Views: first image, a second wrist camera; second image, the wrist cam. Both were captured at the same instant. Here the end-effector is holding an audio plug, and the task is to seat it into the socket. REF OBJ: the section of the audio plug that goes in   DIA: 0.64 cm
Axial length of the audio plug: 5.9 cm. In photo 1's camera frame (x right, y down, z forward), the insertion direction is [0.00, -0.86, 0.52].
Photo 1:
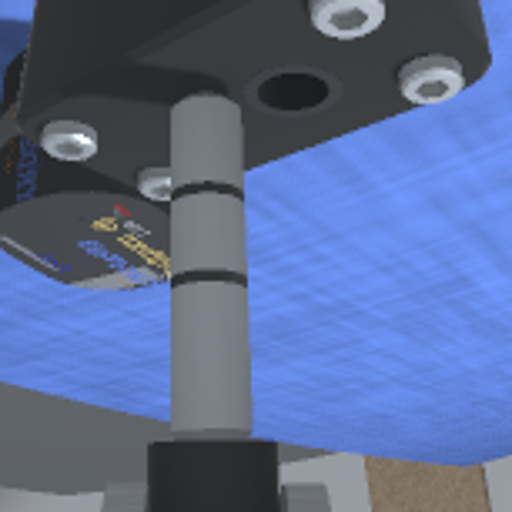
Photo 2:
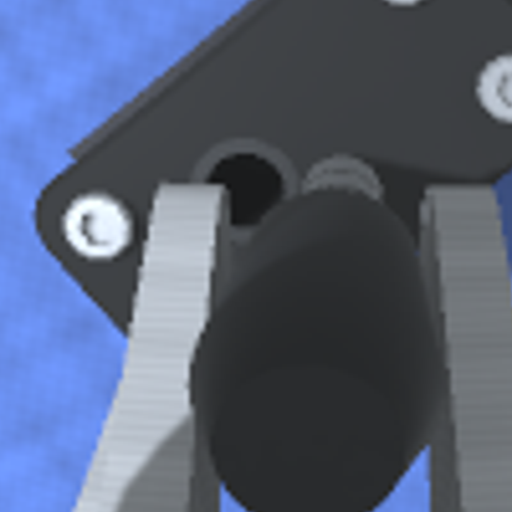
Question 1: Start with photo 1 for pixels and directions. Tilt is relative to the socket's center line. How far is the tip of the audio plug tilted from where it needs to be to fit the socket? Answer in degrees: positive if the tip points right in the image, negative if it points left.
-2°
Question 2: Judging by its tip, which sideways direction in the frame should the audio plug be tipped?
Right
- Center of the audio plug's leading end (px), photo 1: [205, 104]
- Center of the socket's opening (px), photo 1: [293, 92]
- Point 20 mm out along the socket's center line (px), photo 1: [300, 304]
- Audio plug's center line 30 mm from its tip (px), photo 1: [212, 444]
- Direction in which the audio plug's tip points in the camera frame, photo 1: [-0.03, -0.87, 0.50]
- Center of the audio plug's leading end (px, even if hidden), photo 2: [342, 191]
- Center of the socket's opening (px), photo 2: [245, 191]
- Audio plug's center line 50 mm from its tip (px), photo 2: [318, 373]
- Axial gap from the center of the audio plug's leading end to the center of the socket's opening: 1.2 mm
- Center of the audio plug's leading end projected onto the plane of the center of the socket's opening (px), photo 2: [341, 189]
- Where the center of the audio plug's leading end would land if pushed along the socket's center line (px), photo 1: [206, 92]
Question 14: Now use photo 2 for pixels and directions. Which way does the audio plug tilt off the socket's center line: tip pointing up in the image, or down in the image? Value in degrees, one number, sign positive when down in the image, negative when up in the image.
1
